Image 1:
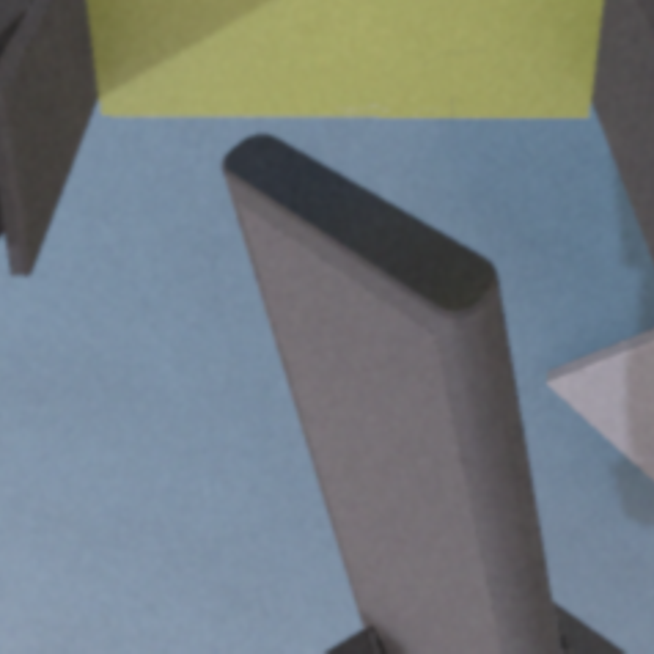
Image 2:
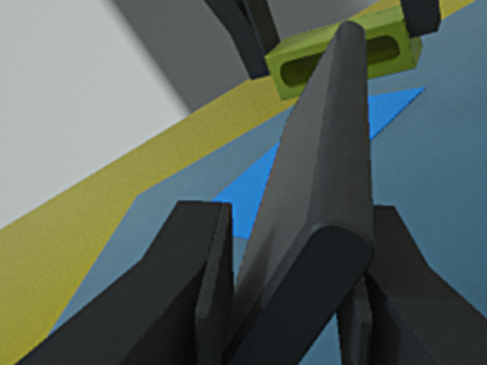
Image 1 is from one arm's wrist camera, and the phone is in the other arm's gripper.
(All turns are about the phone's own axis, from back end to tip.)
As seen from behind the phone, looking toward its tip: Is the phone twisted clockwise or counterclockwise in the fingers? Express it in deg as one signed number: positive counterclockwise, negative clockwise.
-26
